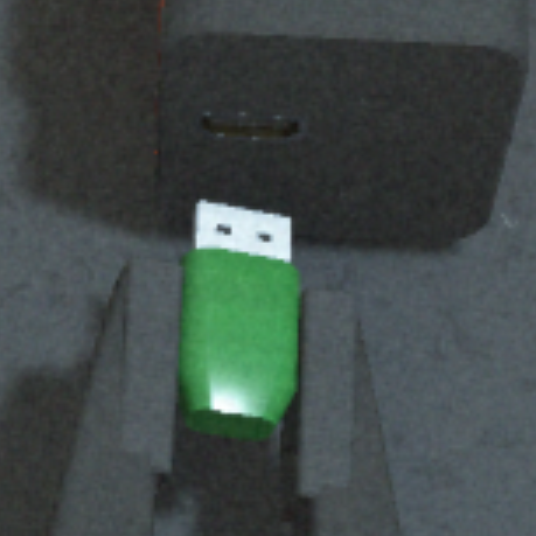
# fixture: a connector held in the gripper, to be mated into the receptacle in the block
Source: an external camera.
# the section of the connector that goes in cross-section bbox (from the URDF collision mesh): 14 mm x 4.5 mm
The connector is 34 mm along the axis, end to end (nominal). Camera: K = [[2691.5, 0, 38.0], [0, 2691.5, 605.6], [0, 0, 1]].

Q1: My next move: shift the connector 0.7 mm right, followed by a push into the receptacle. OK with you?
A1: Not yet. Turn the connector 14° counterclockwise, as seen from its back end. Then make that move, and push it straight in.
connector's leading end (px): [241, 216]
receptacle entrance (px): [250, 128]
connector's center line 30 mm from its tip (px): [231, 397]
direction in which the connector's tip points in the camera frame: [0.07, -0.91, 0.40]
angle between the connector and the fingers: 2°
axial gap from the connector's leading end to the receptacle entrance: 15.1 mm
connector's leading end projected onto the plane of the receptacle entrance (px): [245, 127]
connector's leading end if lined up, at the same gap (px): [245, 216]
